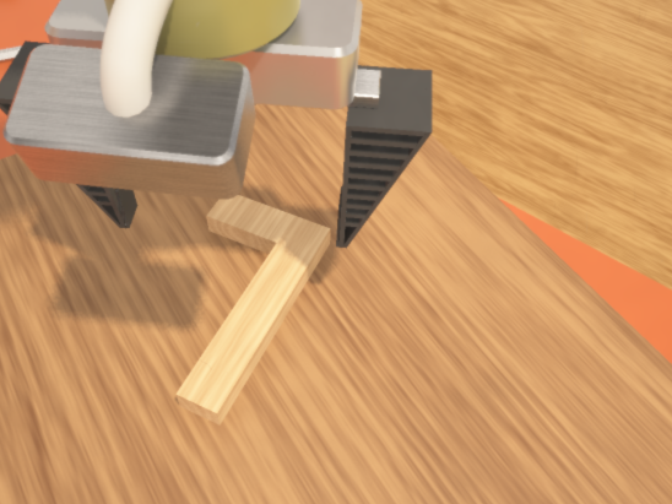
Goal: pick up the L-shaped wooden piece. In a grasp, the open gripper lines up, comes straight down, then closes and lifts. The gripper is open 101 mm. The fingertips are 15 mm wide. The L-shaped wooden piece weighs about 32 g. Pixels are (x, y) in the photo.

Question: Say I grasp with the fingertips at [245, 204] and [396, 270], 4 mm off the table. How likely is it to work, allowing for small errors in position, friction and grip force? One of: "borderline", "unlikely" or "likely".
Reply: unlikely
